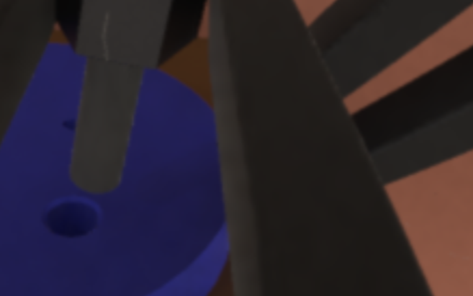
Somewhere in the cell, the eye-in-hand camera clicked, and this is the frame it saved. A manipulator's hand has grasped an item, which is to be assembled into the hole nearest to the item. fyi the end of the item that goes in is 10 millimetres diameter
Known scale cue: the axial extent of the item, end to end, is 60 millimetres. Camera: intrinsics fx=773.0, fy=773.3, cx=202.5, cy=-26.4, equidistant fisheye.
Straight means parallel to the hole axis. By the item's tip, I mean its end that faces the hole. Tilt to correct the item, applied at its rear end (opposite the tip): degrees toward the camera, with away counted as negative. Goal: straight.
-6°

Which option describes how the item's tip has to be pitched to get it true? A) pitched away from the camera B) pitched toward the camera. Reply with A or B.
B

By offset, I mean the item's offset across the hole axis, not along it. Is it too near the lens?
Yes

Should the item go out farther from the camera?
Yes

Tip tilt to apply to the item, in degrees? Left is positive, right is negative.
-8°

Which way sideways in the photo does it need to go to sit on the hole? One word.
left

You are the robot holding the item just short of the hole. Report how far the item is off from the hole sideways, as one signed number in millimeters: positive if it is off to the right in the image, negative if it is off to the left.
+4.9 mm

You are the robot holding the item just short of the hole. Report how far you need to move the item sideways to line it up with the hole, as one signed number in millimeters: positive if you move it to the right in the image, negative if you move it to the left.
-4.9 mm
